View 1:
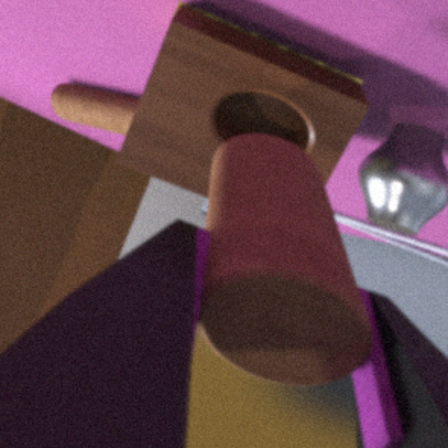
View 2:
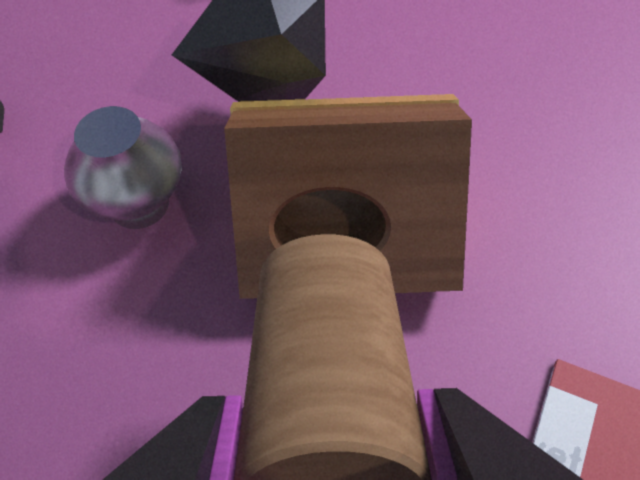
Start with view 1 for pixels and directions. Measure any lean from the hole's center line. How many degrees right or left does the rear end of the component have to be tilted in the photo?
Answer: 2.4° left.
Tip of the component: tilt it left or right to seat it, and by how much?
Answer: Right by 2.4°
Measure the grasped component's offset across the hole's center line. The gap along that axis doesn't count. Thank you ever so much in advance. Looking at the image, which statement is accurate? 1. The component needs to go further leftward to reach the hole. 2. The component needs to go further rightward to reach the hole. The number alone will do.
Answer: 1
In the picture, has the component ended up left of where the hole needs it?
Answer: No
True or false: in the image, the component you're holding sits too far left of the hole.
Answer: False
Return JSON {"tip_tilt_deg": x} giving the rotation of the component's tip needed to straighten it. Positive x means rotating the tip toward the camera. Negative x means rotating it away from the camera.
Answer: {"tip_tilt_deg": 4.9}
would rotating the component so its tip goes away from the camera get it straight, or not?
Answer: no
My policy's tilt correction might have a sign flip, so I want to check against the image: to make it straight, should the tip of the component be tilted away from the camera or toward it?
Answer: The tip should be tilted toward the camera.
